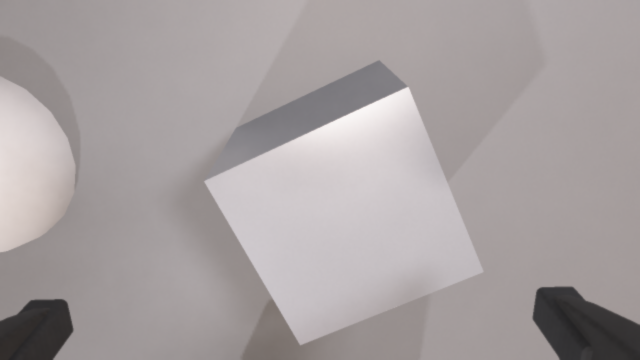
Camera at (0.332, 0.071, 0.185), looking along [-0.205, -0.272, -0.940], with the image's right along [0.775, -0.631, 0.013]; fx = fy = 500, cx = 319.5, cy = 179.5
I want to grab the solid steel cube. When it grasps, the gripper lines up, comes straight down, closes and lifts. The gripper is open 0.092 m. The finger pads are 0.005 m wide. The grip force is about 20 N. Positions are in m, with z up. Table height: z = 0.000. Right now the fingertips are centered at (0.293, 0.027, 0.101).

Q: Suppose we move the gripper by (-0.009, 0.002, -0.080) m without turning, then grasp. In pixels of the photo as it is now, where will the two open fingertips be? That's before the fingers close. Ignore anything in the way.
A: (152, 189) and (413, 183)

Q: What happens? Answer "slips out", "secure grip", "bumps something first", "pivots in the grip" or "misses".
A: bumps something first

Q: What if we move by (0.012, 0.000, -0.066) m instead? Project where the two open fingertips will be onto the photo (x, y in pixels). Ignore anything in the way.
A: (192, 170) and (481, 163)

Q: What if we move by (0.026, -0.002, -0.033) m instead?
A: (206, 185) and (570, 176)
